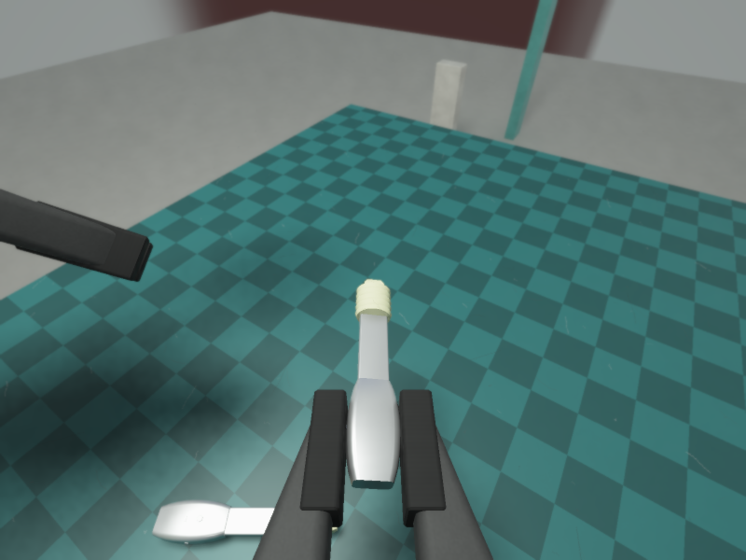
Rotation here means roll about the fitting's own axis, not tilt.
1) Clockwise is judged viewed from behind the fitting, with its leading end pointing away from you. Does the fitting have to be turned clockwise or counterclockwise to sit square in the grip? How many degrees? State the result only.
8.1 degrees counterclockwise
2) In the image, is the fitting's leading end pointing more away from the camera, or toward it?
away
